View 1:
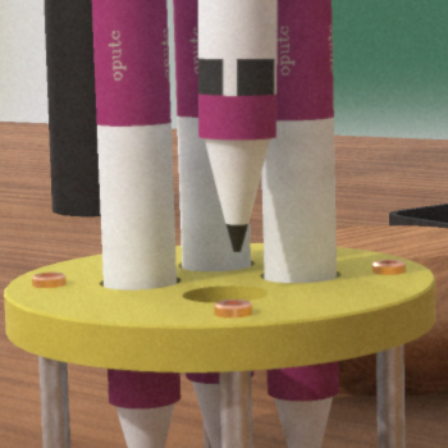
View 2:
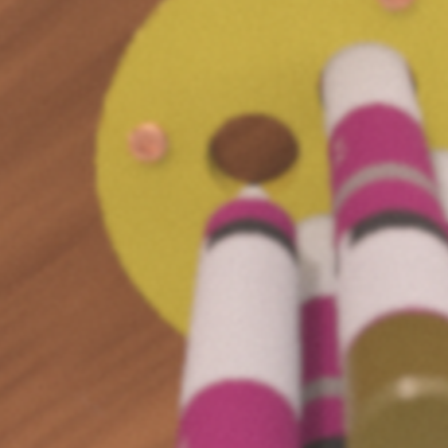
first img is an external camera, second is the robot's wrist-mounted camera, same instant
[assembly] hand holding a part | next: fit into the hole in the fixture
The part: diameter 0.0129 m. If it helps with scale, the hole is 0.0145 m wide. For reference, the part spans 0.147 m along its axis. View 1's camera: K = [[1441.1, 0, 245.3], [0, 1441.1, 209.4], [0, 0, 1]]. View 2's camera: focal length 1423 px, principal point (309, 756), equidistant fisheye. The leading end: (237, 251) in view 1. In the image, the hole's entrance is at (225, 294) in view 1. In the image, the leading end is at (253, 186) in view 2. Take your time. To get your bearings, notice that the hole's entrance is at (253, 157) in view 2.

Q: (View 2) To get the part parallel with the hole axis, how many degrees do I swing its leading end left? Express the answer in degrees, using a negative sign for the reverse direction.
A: -0.2
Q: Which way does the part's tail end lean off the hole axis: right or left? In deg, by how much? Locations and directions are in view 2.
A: right, 0.2°
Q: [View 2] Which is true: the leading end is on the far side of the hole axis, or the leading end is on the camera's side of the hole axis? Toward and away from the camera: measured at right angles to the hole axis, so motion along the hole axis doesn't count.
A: far side
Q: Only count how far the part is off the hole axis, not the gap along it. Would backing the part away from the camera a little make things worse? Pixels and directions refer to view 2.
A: Yes
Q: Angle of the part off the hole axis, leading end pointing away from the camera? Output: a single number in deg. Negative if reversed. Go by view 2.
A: -1.8
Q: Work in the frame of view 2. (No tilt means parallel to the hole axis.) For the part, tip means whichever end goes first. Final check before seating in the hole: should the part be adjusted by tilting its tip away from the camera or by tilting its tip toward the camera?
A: It should be adjusted by tilting its tip 1.8° away from the camera.
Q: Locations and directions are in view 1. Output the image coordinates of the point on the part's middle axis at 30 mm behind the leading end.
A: (237, 72)
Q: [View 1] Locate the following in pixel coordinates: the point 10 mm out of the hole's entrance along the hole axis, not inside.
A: (223, 235)
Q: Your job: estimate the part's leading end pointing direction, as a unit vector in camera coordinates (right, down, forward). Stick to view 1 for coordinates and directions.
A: [0.00, 0.99, 0.13]
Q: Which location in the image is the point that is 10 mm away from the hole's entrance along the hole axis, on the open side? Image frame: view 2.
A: (251, 179)
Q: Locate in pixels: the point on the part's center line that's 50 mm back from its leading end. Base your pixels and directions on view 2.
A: (243, 345)
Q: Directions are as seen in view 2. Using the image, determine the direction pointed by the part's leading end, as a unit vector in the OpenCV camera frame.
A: [-0.01, -0.71, 0.71]
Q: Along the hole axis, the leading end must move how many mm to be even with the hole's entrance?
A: 7.1 mm
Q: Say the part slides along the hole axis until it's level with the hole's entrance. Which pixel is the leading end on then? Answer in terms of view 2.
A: (254, 170)
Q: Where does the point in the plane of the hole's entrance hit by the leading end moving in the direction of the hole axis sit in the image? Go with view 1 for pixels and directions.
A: (238, 292)
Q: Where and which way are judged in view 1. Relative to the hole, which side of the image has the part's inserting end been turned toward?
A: Left
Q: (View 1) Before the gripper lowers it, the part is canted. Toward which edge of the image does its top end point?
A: Right
